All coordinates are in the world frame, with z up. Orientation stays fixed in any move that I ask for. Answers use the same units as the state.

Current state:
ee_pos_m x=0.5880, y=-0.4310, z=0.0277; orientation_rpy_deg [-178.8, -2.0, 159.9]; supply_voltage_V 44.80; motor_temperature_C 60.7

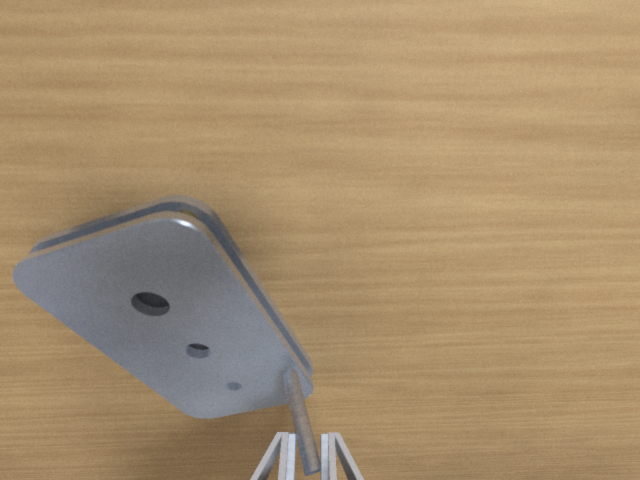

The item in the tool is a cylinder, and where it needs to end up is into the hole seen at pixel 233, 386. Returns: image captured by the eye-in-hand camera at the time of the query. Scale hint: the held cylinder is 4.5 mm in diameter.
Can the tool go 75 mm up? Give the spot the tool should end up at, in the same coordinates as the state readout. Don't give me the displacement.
x=0.5880, y=-0.4310, z=0.1027
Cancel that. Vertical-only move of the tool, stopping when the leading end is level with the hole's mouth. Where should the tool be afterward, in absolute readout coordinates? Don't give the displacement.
x=0.5880, y=-0.4310, z=0.0265
